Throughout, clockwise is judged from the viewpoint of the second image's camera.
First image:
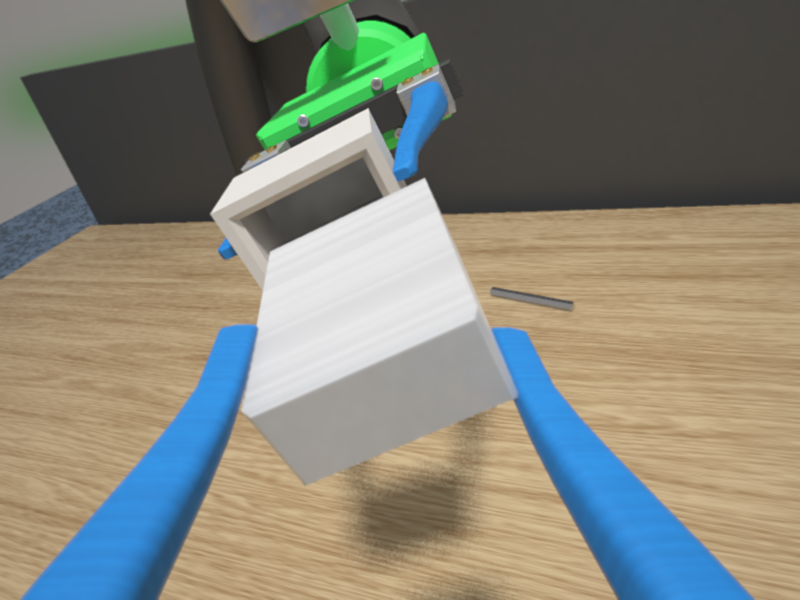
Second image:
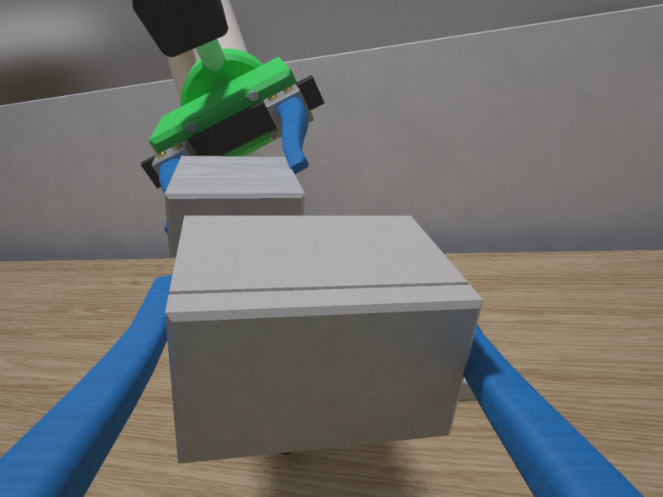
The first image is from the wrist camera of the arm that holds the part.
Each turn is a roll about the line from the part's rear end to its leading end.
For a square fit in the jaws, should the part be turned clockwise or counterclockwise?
counterclockwise
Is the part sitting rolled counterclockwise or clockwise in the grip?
clockwise
